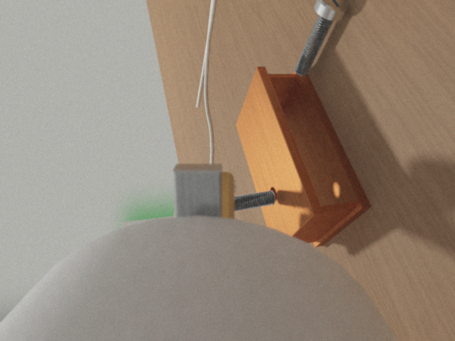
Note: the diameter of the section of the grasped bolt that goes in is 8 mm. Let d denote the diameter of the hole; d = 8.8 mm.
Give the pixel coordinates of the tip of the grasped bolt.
(272, 197)

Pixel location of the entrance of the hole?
(273, 194)

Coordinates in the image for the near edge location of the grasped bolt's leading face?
(275, 197)

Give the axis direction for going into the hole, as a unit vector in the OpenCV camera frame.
[0.95, -0.08, 0.30]

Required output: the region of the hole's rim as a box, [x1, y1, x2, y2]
[269, 186, 276, 202]

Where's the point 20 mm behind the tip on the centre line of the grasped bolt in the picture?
(237, 203)

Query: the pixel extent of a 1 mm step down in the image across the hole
1.8

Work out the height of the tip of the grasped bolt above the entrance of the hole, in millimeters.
2.6 mm

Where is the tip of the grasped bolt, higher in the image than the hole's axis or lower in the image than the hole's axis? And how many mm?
lower, 1.4 mm

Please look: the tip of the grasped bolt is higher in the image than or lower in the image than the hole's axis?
lower

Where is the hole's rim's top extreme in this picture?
(272, 186)

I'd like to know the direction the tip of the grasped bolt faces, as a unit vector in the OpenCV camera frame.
[0.95, -0.13, 0.29]

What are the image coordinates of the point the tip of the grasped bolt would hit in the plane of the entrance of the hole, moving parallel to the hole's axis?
(277, 197)

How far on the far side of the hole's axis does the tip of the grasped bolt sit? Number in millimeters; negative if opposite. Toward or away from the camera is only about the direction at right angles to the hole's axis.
-4.7

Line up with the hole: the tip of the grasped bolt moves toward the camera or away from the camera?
away
